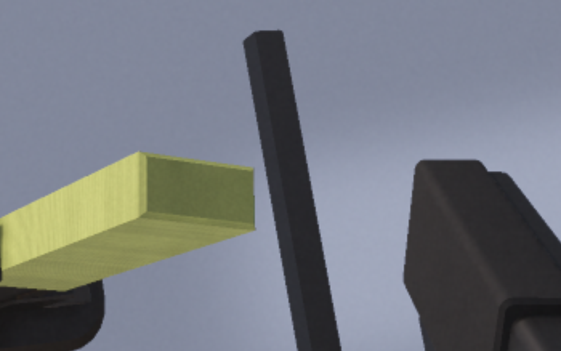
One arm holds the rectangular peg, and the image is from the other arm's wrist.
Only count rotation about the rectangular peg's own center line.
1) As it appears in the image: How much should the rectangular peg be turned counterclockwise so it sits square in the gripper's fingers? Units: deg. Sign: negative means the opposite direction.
10

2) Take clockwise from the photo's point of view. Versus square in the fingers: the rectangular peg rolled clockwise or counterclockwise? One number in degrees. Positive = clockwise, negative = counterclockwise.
10

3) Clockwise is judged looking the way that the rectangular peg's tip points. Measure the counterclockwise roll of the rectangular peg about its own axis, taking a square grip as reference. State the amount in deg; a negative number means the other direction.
10

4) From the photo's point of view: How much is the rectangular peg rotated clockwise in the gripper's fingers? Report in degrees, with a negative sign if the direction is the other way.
10
